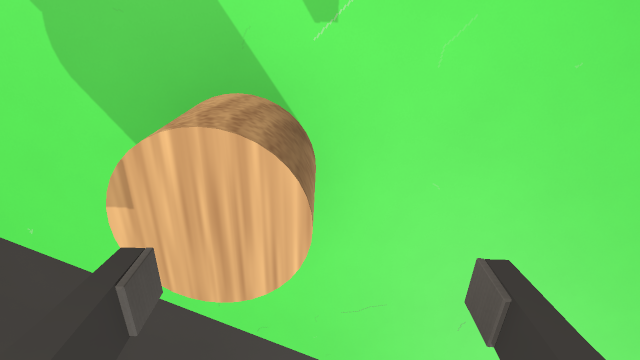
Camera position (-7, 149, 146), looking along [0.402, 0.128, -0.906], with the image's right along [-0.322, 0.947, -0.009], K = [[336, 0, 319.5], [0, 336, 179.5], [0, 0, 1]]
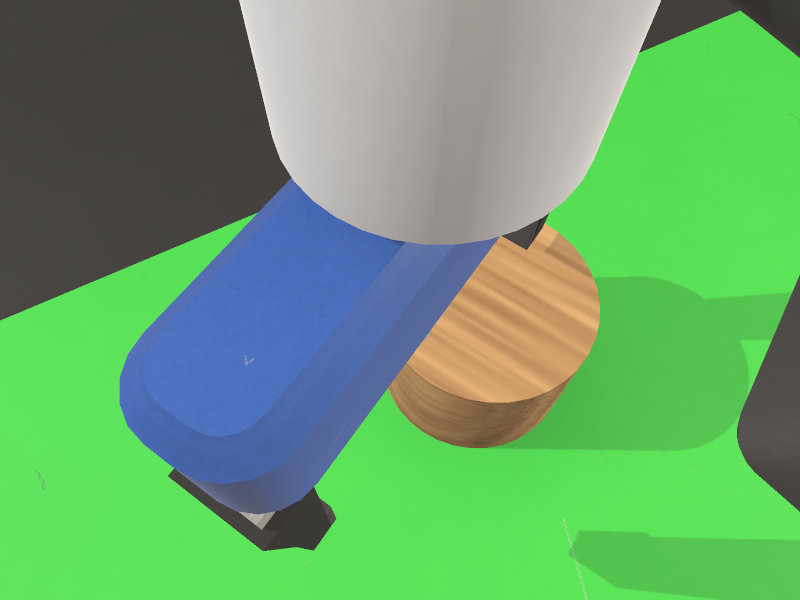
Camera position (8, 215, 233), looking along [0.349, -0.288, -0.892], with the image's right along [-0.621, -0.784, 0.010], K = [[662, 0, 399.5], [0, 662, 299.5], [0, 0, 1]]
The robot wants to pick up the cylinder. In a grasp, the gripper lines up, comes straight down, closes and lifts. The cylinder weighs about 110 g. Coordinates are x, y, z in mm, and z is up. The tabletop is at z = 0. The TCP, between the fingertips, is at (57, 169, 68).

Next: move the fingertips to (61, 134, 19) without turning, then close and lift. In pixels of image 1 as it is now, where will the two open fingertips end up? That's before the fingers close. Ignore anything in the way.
(128, 176) and (345, 183)

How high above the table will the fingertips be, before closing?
19 mm

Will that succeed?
Yes

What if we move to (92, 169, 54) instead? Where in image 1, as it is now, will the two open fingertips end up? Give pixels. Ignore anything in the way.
(163, 316) and (407, 323)
